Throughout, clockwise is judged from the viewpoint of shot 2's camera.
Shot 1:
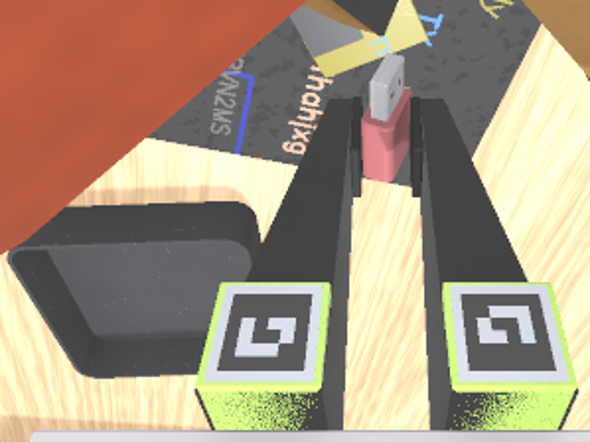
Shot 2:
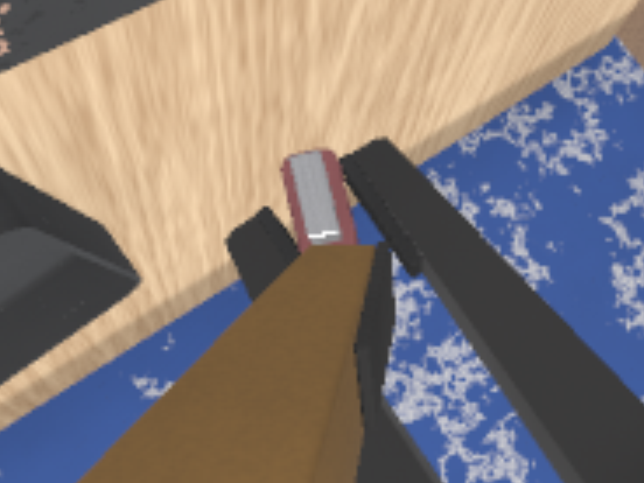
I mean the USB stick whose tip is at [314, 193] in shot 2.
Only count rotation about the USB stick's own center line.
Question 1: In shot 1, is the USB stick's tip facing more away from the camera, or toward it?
toward

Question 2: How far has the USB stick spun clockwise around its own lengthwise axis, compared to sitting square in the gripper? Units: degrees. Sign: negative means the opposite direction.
20
